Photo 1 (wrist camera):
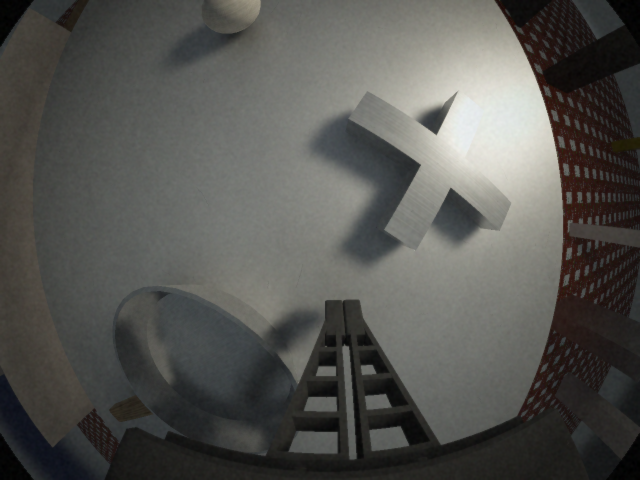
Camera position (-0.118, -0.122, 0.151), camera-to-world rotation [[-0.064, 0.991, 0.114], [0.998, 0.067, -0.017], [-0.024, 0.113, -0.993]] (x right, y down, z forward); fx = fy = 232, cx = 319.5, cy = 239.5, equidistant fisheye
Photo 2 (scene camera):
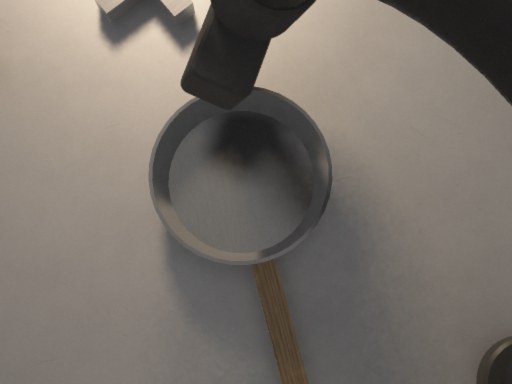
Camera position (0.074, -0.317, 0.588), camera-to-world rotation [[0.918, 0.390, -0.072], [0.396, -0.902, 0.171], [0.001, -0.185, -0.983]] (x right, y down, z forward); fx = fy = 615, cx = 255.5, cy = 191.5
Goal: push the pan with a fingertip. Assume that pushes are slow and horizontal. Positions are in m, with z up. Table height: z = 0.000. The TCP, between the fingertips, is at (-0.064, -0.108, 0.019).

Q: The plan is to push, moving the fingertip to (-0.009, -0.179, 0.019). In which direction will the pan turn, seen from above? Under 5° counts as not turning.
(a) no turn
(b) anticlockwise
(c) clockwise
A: a

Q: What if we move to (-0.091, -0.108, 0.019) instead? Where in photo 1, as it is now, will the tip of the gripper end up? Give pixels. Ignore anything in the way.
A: (346, 263)
